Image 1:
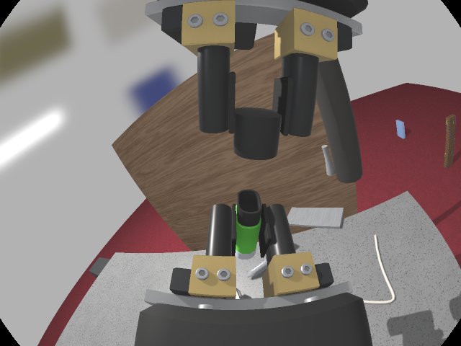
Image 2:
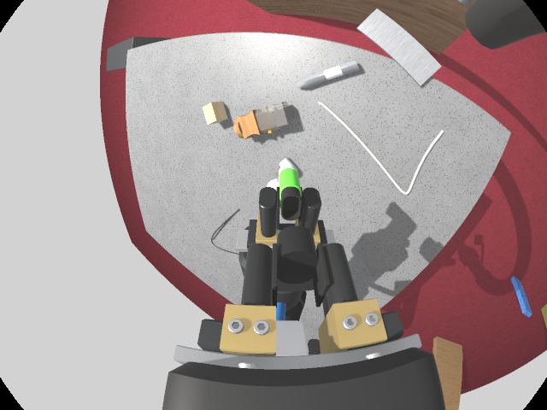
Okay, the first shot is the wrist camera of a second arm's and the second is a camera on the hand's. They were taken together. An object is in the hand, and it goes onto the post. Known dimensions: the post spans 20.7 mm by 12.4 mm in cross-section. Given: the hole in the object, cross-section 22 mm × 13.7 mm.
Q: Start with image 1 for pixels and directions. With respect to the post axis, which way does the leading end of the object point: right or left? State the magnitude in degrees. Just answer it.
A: 0°
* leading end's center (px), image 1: x=254, y=147
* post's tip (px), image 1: x=249, y=200
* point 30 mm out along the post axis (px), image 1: x=253, y=147
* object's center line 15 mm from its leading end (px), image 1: x=256, y=114
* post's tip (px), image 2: x=291, y=208
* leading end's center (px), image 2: x=294, y=244
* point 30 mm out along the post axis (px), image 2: x=294, y=243
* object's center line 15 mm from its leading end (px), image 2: x=296, y=267
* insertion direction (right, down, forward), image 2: [0.01, -0.60, 0.80]
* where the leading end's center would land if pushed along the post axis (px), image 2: x=291, y=208
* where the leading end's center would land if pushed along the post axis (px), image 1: x=249, y=201
